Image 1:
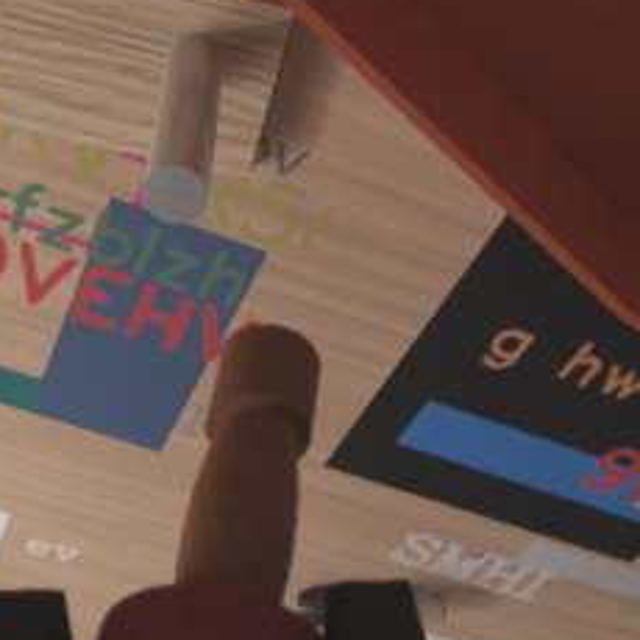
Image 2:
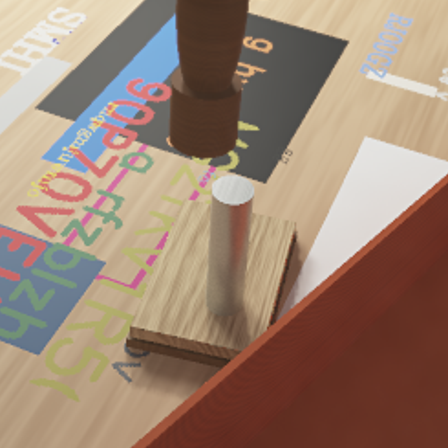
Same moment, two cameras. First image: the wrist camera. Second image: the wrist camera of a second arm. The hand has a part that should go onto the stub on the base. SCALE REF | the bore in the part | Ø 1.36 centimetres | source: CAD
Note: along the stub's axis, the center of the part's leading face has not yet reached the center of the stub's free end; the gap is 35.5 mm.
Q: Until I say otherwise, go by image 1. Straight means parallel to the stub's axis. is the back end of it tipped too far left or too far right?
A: left
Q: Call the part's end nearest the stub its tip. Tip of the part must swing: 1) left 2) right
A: 1
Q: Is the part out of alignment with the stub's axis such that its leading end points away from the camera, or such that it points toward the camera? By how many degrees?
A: away, 1°
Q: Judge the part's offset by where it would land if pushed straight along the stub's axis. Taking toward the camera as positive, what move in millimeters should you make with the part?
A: 7.8 mm
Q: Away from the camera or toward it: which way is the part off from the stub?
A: away
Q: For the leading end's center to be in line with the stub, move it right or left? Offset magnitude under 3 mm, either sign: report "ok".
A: left
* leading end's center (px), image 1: (270, 362)
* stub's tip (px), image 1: (175, 195)
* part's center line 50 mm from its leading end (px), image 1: (227, 594)
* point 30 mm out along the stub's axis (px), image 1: (160, 296)
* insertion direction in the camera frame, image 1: [0.08, -0.74, 0.67]
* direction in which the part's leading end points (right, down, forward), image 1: [0.17, -0.71, 0.68]
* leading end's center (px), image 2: (203, 139)
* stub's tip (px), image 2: (233, 189)
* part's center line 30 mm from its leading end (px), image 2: (210, 35)
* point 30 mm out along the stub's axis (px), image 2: (238, 111)
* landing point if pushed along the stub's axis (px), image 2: (198, 235)
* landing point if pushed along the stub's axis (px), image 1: (275, 238)
